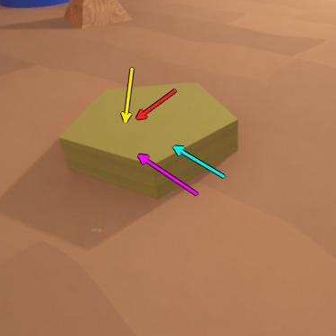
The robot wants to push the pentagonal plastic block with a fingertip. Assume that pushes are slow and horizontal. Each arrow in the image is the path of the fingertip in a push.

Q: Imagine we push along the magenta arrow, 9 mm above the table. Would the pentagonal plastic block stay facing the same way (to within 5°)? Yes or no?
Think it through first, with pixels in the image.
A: The push goes from [196, 193] to [139, 155].
In the image, it goes mostly left.
The center of mass is at [154, 130].
The push's line passes below the center of mass.
Pushing left, below the center of mass, turns it clockwise.
Answer: No
